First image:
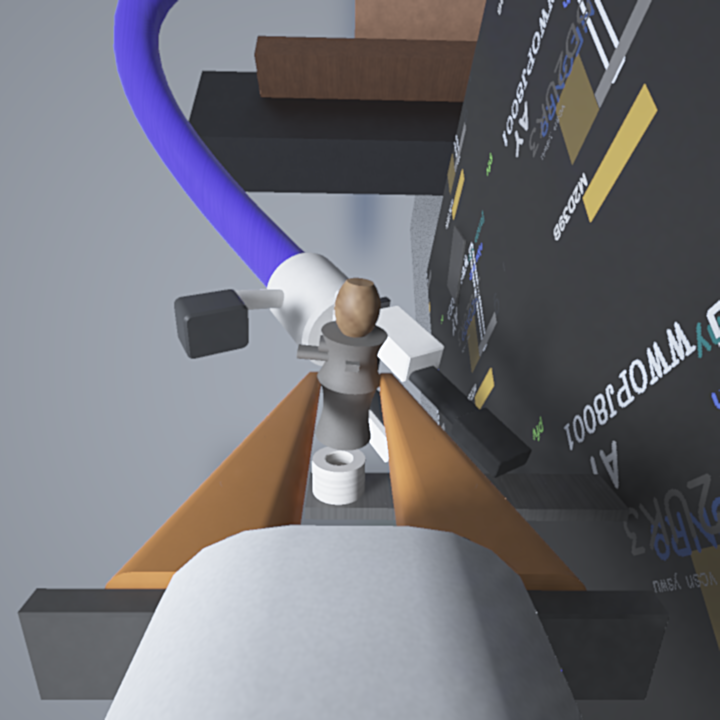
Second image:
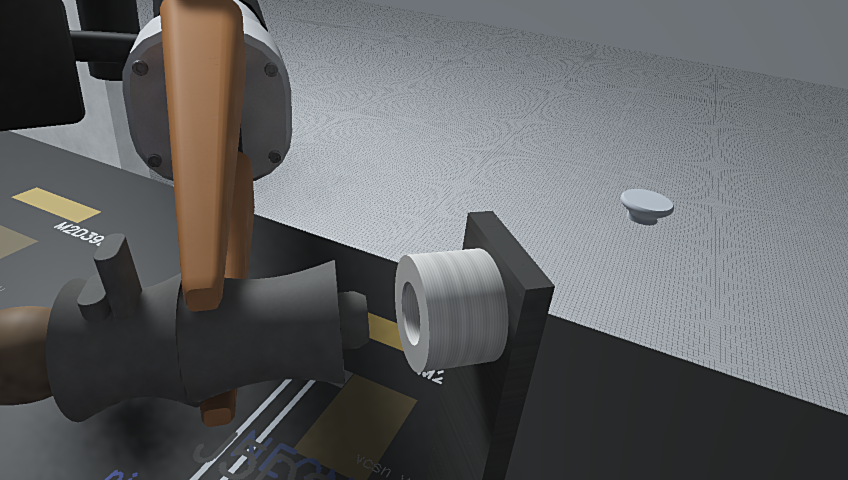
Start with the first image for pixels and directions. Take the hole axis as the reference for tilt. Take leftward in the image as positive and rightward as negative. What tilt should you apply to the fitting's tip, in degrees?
-5°

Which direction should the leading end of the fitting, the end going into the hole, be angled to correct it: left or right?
right

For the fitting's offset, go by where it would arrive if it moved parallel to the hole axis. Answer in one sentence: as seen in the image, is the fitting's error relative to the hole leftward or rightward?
Its error is rightward.

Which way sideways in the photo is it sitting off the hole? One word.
right

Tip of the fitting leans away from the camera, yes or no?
Yes

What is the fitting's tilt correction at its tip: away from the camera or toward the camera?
The tip needs 7° toward the camera.

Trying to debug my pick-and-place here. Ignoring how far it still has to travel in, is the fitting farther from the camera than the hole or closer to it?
Closer

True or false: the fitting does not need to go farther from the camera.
False
